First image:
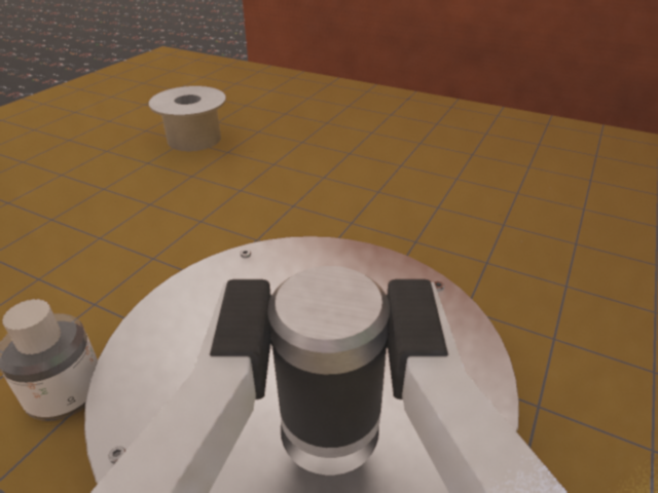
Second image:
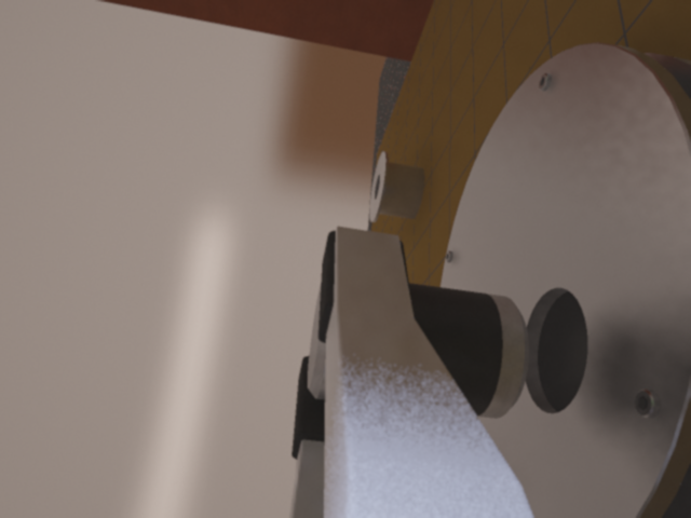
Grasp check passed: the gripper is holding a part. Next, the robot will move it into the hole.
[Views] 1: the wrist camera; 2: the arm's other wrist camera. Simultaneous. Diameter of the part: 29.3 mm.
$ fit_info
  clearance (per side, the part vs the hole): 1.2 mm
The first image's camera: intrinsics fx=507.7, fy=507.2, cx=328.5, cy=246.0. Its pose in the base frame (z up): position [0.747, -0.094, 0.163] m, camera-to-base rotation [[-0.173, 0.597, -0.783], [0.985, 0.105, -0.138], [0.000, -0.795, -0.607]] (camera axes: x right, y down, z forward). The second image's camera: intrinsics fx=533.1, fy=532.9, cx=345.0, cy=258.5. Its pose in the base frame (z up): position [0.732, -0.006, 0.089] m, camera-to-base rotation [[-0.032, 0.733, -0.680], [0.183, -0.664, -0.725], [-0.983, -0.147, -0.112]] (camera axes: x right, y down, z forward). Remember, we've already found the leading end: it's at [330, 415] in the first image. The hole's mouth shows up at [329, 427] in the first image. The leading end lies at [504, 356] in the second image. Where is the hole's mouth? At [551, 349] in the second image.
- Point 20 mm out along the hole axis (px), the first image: [329, 387]
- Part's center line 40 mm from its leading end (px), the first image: [328, 318]
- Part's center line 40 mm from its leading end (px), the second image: [342, 336]
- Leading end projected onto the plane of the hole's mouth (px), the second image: [558, 364]
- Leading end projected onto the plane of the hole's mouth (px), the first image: [330, 441]
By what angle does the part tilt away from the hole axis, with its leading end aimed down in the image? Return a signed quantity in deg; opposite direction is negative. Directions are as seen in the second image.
-0.6
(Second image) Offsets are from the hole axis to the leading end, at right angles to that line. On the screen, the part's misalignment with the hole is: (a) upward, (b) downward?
(b) downward
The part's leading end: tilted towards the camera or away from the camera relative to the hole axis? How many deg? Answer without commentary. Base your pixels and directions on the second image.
Towards, 0.5°
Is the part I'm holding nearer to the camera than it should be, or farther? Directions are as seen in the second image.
It's nearer than it should be.
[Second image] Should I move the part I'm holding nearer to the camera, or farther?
I should move it farther.
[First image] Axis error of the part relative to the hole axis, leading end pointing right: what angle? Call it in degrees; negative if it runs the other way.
0.7
